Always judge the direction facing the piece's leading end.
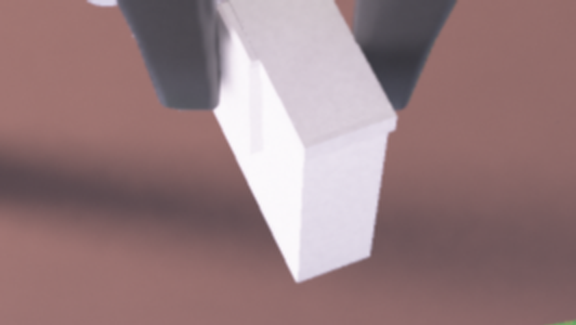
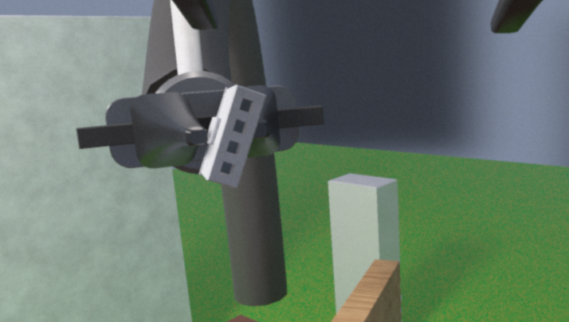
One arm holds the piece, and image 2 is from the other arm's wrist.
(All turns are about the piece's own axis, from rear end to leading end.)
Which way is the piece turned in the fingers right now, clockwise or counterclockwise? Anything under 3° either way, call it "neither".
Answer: clockwise

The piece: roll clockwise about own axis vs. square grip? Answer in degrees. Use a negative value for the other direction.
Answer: 24
